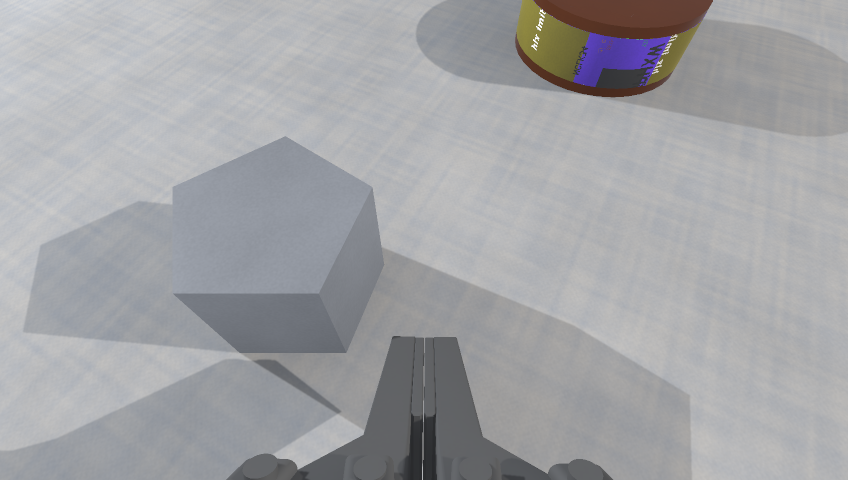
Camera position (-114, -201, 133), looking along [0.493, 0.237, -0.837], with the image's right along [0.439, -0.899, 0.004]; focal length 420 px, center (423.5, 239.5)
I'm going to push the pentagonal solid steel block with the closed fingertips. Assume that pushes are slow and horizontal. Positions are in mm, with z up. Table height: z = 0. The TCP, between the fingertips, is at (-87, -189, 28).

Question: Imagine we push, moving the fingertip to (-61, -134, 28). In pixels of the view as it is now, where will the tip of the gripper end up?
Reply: (303, 218)

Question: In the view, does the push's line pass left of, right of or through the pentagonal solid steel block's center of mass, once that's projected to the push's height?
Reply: Right of it

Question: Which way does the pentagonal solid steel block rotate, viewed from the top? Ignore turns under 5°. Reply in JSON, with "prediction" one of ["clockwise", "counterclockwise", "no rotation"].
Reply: {"prediction": "counterclockwise"}
